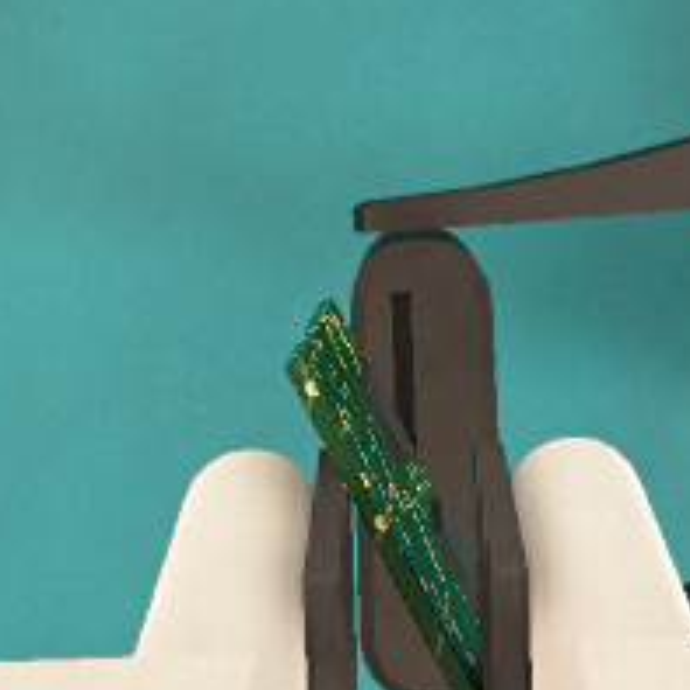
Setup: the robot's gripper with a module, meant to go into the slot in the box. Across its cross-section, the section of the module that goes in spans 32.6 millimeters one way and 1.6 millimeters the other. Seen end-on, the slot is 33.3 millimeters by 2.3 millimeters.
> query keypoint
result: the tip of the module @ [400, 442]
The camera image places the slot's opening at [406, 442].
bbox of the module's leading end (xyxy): [319, 295, 484, 592]
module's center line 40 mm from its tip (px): [400, 536]
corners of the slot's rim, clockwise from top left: [391, 292], [410, 291], [421, 597], [401, 598]
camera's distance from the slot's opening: 18.8 cm
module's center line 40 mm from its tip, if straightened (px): [400, 535]
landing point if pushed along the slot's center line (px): [400, 414]
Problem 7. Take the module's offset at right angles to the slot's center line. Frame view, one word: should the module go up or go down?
down
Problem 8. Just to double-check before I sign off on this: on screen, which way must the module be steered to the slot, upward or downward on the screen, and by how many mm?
Downward, 3.0 mm
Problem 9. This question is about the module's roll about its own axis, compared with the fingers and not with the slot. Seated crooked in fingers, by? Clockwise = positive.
-27°
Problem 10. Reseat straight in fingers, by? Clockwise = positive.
+27°
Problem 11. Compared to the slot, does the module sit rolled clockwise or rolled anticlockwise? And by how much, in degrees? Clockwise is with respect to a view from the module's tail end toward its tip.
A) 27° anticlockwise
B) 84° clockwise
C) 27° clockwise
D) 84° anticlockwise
A
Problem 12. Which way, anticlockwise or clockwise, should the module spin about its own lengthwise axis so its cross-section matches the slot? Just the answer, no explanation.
clockwise
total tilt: 0°
